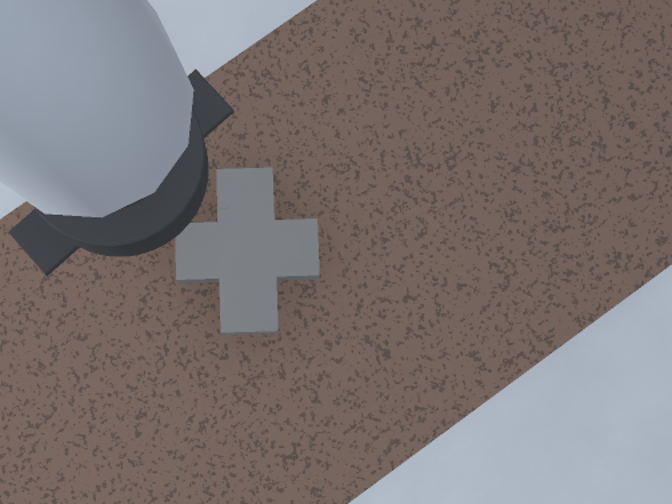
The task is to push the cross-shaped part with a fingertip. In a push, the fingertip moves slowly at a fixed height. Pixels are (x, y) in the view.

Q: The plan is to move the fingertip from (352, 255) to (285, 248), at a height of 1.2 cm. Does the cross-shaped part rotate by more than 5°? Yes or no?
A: No
